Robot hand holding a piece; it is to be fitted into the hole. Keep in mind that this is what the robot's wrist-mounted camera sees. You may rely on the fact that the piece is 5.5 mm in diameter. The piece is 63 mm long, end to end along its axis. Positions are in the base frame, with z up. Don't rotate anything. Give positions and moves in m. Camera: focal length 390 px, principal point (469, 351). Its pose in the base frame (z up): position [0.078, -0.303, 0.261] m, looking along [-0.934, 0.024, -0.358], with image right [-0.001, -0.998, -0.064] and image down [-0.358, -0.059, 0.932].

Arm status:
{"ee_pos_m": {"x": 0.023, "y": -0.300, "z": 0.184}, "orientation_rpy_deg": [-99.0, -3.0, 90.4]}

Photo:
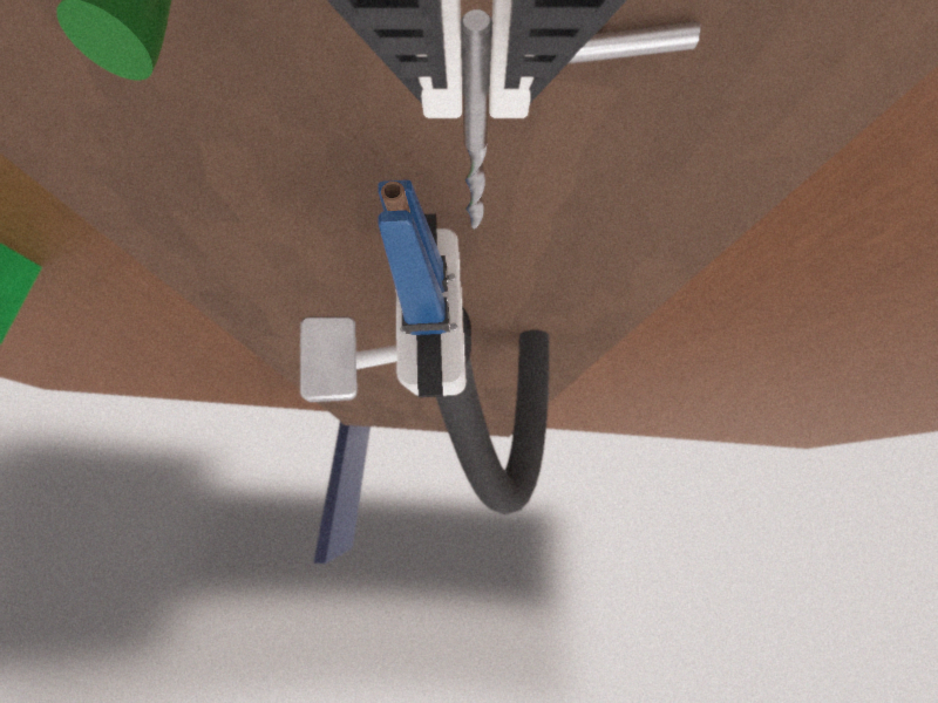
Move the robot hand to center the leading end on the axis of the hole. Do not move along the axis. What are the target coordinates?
{"x": 0.025, "y": -0.270, "z": 0.169}
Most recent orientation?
[-99.0, -3.0, 90.4]
